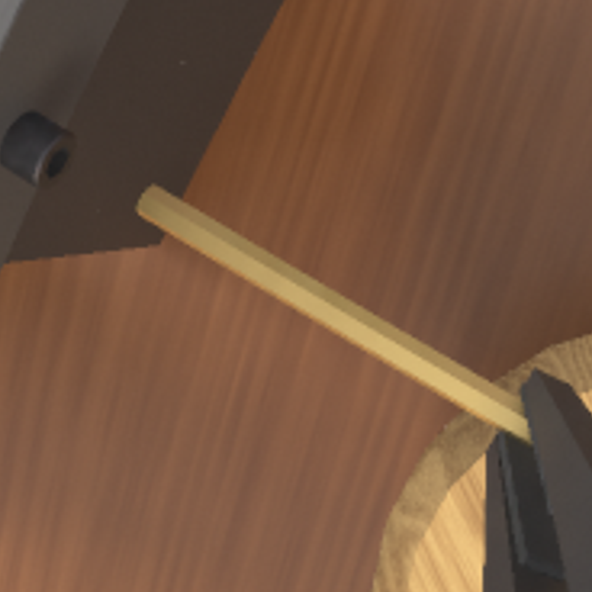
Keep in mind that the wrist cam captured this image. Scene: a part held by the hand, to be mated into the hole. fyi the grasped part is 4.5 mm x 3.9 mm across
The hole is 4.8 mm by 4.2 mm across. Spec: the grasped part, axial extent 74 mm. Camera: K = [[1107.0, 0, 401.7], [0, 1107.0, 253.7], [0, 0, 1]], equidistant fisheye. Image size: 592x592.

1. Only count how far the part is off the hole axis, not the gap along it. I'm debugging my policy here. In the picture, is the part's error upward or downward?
Upward
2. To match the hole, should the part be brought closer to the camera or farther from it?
Closer
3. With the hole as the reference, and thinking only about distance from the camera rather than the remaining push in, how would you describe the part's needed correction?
Closer to the camera
